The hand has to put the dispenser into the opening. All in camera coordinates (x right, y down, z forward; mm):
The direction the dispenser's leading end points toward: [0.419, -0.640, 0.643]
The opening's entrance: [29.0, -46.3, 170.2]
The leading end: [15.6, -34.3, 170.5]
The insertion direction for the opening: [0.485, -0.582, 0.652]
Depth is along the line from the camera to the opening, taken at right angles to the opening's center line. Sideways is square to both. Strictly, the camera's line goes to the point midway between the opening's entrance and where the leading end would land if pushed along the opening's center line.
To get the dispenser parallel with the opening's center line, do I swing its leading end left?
no
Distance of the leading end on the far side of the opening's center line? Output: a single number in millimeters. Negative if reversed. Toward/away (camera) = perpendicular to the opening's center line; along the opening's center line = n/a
12.0
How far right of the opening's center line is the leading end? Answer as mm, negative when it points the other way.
-1.6
